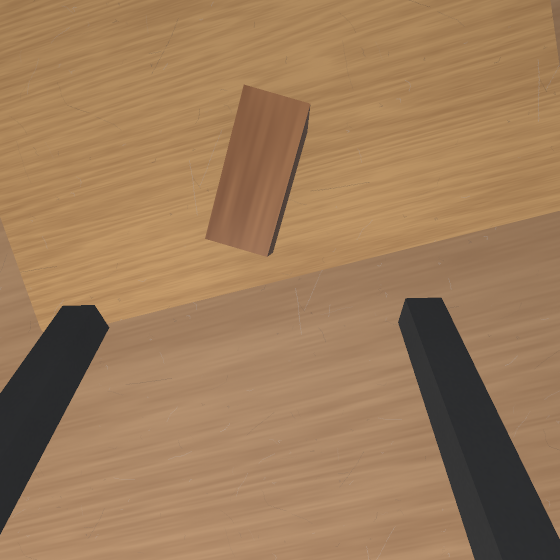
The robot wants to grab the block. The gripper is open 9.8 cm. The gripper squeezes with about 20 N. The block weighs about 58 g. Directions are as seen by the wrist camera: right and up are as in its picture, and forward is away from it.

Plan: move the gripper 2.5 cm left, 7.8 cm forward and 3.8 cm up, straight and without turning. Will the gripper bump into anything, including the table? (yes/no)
no

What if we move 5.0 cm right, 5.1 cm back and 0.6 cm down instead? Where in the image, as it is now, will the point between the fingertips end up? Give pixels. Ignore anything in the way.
(516, 374)

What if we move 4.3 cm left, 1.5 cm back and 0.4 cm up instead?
(88, 301)
